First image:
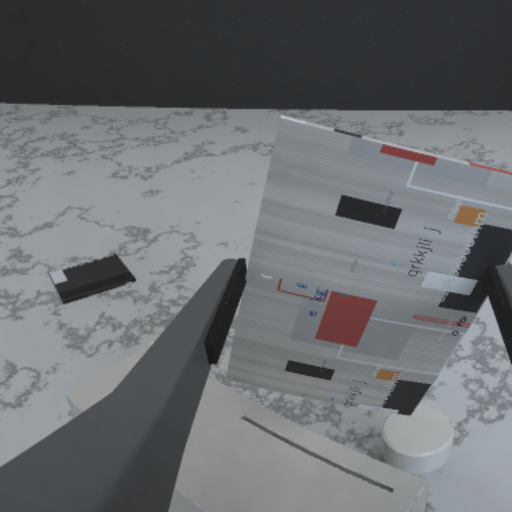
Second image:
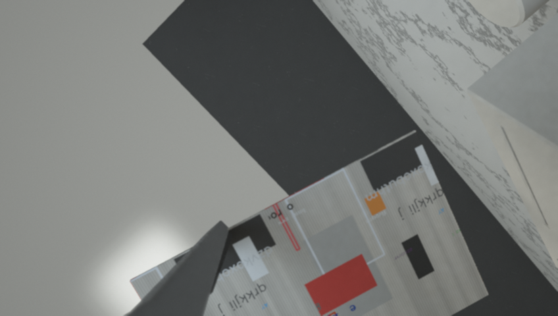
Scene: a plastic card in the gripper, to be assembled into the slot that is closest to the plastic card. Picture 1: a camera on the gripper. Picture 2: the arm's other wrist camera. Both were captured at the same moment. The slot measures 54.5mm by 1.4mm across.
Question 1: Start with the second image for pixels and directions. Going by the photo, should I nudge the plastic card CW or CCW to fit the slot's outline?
Nudge it 30° CW.
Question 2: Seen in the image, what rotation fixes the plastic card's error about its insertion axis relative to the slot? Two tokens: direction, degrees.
clockwise 30
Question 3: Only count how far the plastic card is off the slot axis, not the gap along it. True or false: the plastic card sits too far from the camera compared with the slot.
True
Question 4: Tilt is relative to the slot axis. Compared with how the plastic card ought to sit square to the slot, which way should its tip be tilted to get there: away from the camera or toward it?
Toward it
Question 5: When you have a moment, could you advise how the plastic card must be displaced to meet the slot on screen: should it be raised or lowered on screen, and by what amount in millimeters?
Lowered, 5 mm
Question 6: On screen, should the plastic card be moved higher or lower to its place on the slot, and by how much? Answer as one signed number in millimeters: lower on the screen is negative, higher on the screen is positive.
-5 mm
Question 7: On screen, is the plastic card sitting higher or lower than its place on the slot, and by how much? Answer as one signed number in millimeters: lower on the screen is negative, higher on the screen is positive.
+5 mm
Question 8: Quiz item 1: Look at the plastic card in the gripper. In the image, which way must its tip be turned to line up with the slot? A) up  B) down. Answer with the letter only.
A
